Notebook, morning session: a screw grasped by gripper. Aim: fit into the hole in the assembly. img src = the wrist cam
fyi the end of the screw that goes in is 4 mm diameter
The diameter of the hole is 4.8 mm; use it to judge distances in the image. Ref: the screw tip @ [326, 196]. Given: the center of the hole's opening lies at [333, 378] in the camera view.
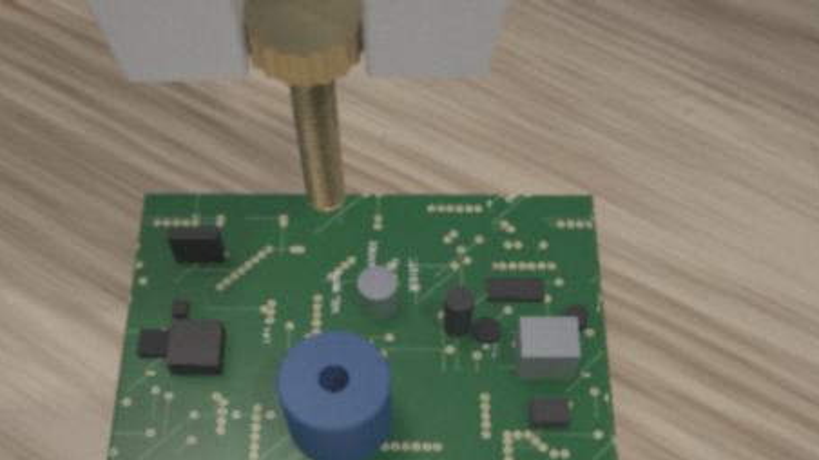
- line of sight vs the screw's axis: 42.1°
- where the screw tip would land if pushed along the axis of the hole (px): [351, 399]
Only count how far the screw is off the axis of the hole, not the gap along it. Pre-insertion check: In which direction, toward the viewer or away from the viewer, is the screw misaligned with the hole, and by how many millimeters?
Toward the viewer, 4 mm
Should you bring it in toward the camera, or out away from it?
Out away from it
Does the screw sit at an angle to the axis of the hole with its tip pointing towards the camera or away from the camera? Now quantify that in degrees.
0.0°
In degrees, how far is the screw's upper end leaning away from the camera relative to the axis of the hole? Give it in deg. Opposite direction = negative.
0.0
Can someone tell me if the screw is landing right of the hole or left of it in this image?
It's landing right of it.
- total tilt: 0.1°
